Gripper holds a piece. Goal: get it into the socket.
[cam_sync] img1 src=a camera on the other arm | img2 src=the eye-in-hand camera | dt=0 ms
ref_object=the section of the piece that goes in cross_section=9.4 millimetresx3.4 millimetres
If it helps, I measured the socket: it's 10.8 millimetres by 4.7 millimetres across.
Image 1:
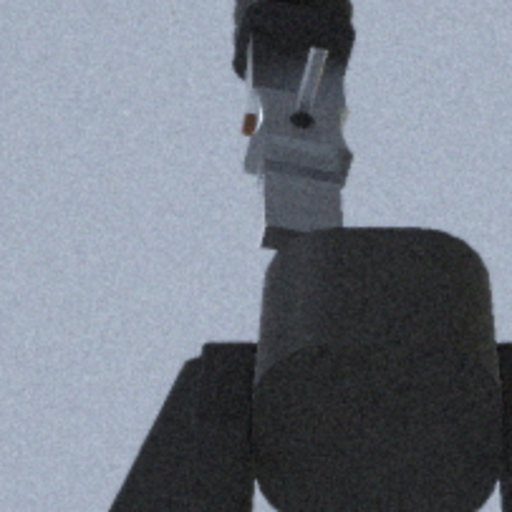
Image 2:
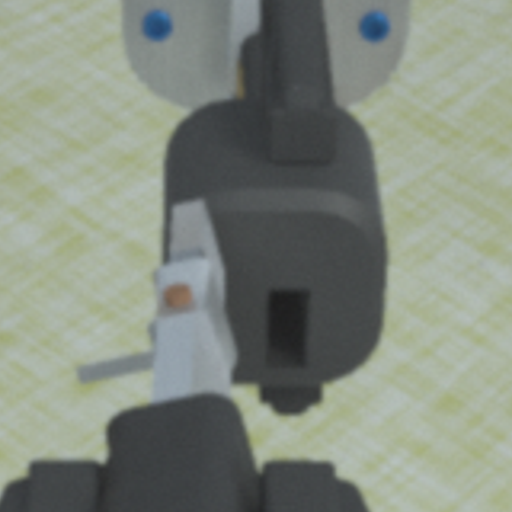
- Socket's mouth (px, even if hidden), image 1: (411, 323)
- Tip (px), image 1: (301, 243)
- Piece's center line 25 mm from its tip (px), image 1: (296, 132)
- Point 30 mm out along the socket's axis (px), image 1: (407, 192)
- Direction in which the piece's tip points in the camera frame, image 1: [0.05, 0.61, -0.79]
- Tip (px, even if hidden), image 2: (199, 238)
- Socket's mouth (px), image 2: (287, 329)
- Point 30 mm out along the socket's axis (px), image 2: (298, 485)
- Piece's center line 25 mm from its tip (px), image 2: (193, 351)
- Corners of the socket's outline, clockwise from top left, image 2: (268, 289), (310, 289), (306, 368), (265, 368)
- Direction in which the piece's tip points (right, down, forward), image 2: [0.02, -0.55, 0.84]
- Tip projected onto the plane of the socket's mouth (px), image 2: (199, 231)
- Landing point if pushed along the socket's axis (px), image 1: (300, 250)
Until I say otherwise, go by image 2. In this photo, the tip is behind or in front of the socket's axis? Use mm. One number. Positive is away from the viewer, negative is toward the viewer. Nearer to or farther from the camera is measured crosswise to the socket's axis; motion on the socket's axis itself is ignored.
-13.4
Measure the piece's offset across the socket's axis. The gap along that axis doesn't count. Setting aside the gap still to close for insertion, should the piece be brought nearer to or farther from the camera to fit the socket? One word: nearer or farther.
farther
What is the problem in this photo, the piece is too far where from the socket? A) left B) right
A
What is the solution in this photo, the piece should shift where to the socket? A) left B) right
B
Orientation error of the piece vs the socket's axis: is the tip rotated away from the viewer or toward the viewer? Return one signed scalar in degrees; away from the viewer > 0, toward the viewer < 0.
+3
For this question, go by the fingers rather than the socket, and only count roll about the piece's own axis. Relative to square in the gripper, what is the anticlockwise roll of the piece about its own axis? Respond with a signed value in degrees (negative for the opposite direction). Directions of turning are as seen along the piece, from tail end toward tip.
+15
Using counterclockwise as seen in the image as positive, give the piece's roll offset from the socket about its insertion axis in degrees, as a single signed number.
15
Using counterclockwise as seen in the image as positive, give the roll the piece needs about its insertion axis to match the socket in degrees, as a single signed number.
-15
